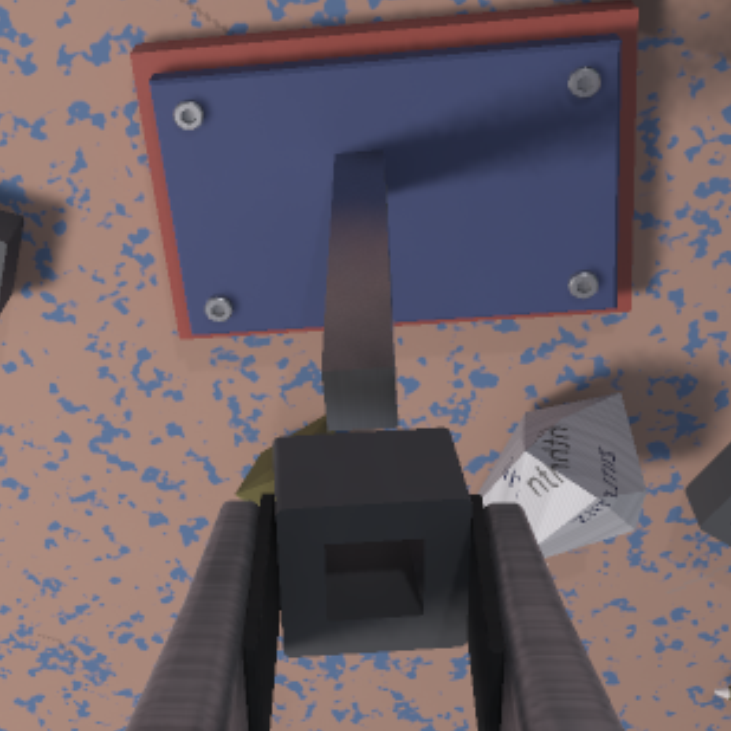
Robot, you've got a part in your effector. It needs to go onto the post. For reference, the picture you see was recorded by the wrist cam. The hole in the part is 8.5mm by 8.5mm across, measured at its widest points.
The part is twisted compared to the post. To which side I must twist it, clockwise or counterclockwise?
Counterclockwise
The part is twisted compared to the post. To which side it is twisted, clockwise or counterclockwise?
Clockwise
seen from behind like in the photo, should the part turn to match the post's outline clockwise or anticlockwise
anticlockwise
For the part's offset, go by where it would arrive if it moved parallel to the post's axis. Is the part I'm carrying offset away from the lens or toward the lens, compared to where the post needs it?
It's offset away from the lens.
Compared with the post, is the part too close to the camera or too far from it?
Too far
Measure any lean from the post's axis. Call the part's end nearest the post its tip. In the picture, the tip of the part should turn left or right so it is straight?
right
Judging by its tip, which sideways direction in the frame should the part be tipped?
Right
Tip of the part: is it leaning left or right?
Left.
